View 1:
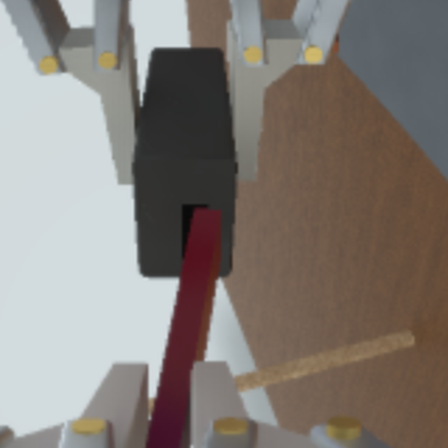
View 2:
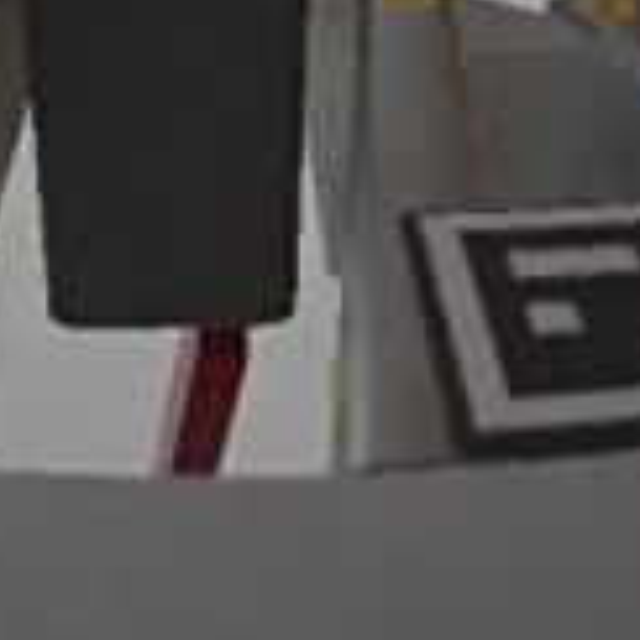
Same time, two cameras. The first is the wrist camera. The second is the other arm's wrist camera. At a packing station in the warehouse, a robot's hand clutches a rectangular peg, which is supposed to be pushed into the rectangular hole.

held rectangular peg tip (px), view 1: [208, 234]
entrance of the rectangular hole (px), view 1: [195, 232]
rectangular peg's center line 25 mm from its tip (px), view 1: [193, 315]
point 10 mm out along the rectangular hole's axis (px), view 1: [195, 256]
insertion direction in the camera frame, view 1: [0.00, -0.74, 0.68]
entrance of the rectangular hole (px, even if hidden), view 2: [194, 211]
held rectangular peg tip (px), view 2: [222, 303]
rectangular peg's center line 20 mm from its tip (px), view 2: [198, 408]
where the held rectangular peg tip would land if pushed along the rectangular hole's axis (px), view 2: [222, 240]
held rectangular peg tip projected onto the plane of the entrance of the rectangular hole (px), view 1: [207, 213]
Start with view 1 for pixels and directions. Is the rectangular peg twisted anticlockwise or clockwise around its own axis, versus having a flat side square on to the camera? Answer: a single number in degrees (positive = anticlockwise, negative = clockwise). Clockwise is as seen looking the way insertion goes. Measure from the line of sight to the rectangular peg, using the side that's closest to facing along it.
8
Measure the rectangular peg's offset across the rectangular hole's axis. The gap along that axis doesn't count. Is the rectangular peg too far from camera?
No
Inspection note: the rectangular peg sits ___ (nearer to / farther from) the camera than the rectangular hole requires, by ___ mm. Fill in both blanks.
Nearer to, 5.9 mm
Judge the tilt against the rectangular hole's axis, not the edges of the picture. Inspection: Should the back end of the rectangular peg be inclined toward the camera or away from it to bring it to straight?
The back end should be inclined 8° toward the camera.
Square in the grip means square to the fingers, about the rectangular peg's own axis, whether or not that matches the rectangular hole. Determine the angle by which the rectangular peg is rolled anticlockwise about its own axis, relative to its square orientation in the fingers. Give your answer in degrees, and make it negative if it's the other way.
2
